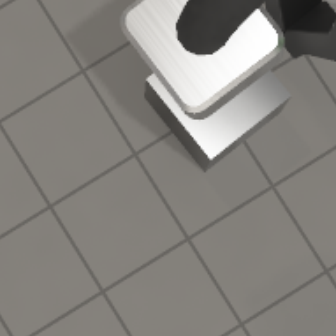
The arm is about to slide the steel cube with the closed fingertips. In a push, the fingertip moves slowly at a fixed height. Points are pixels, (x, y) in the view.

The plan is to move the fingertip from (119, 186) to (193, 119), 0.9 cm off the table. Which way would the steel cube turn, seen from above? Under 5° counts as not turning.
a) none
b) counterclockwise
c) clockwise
a
